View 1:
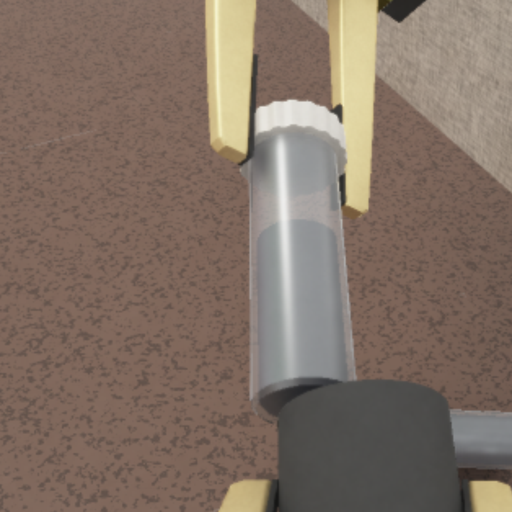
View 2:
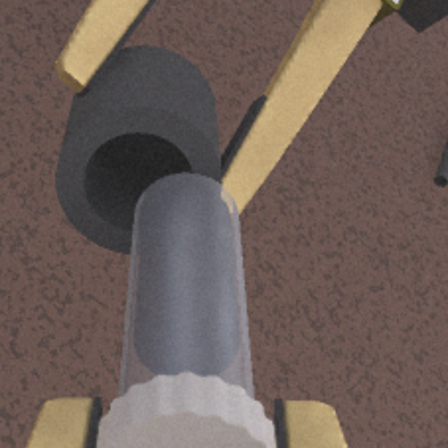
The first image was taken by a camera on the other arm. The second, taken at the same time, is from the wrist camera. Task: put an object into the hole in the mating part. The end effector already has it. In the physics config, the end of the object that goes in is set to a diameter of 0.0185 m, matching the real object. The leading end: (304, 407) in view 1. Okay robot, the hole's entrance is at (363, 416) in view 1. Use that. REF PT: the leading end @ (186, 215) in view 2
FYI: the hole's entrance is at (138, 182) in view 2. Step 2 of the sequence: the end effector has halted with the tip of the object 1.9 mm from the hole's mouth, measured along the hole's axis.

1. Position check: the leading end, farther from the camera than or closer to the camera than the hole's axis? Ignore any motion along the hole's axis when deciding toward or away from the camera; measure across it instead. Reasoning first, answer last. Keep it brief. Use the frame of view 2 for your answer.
View 2: leading end at (186, 215), hole at (138, 182)
View 1: leading end at (304, 407), hole at (363, 416)
Let g be the gap along the axis, d the offset away from view 2's camera, and s the offset to the right in view 2
s ≈ 8.6 mm
In view 2 it looks 5.2 mm out along the axis: 0.47 g + 0.88 d - 0.04 s = 5.2
In view 1 it looks 2.4 mm out along the axis: 0.92 g - 0.29 d + 0.25 s = 2.4
Solving: g = 1.9 mm, d = 5.3 mm
Final answer: farther
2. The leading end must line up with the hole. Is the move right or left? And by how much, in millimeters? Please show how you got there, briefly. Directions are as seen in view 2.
Leading end at (186, 215), hole at (138, 182)
Gap along the axis ≈ 1.9 mm
Pushed straight in, it lands at (186, 210)
Its miss has a component of 48.4 px right
Scale that way ≈ 5.61 px/mm
Offset = 48.4 / 5.61 = 8.6 mm
Final answer: 8.6 mm left
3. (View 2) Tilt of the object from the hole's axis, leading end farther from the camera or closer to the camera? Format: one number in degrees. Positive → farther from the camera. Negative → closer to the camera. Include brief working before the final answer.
Leading end at (186, 215)
50 mm back along its center line: (186, 412)
If it were straight, that would be at (189, 402)
The difference has a component of 10.8 px farther from the camera
At about 6.09 px/mm, that's 10.8 / 6.09 = 1.8 mm
Its back end leans asin(1.8 / 50) = 2° that way, so its leading end points closer to the camera
Final answer: -2
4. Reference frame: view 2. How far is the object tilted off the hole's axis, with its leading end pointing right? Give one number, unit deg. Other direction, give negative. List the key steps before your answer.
Leading end at (186, 215)
50 mm back along its center line: (186, 412)
If it were straight, that would be at (189, 402)
The difference has a component of 3.2 px left
At about 7.5 px/mm, that's 3.2 / 7.5 = 0.4 mm
Its back end leans asin(0.4 / 50) = 0° that way
Final answer: 0
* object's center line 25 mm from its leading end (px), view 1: (298, 285)
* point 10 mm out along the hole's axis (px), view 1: (359, 363)
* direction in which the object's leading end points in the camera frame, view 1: [0.10, 0.80, -0.60]
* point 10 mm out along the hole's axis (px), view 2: (136, 210)
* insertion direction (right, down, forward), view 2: [0.01, -0.37, 0.93]
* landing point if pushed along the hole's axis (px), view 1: (305, 417)
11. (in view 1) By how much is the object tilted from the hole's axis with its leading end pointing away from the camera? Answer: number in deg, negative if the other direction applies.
-2
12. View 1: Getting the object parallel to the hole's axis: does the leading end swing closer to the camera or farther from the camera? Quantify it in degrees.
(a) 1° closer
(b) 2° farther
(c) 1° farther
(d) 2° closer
b
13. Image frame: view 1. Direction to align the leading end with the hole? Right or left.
right
